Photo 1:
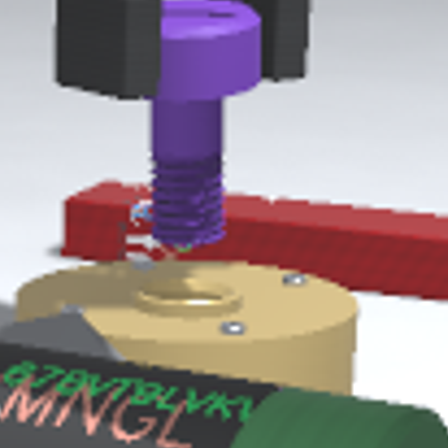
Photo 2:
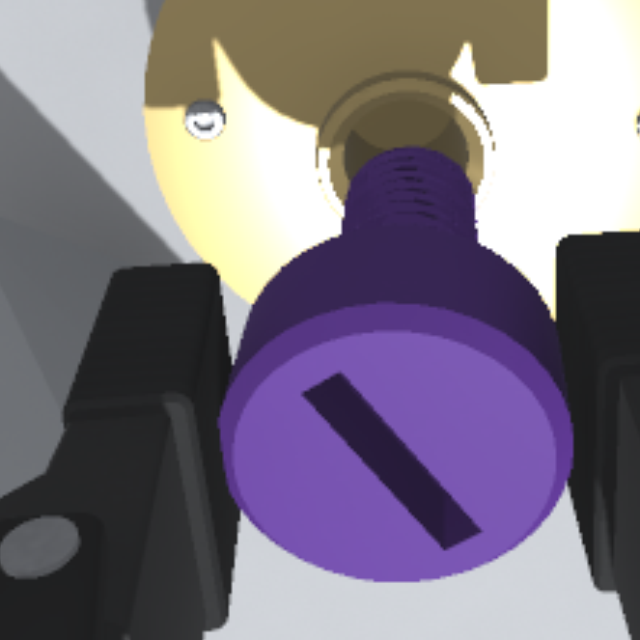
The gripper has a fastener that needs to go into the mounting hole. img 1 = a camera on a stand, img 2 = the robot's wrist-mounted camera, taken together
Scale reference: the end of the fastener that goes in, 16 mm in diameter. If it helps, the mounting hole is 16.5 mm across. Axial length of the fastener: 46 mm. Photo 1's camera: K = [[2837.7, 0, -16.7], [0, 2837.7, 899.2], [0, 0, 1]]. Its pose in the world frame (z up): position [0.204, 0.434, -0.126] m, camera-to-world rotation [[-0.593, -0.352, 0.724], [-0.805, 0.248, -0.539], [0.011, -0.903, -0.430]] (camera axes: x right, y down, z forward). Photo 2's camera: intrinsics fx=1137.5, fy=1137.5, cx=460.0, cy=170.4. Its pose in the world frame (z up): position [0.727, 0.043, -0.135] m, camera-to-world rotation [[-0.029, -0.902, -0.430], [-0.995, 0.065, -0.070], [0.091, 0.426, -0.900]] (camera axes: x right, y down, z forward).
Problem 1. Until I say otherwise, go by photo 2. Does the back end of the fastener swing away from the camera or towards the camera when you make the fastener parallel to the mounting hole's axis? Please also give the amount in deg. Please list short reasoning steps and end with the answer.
If it were straight, the fastener would be seen about 27° from end-on
It's seen about 28° from end-on
Its back end leans 28 - 27 = 1° away from the camera, so its tip points towards the camera
So: towards, 1 degree
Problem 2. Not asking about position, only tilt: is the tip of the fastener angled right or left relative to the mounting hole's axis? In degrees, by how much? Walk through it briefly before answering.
Tip at (411, 202)
30 mm back along its center line: (402, 349)
If it were straight, that would be at (427, 342)
The difference has a component of 26.3 px left
At about 10.34 px/mm, that's 26.3 / 10.34 = 2.5 mm
Its back end leans asin(2.5 / 30) = 5° that way, so its tip points right
So: right, 5 degrees
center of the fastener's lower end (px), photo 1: (187, 236)
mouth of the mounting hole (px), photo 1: (186, 290)
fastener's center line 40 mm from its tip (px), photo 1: (186, 45)
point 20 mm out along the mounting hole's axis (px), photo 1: (190, 195)
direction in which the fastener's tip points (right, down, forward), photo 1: [0.04, 0.87, 0.49]
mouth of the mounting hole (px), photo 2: (407, 164)
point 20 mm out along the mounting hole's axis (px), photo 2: (415, 238)
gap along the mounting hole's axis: 11.4 mm
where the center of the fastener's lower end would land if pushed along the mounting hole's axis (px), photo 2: (407, 163)
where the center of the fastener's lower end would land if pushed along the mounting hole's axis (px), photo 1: (185, 290)
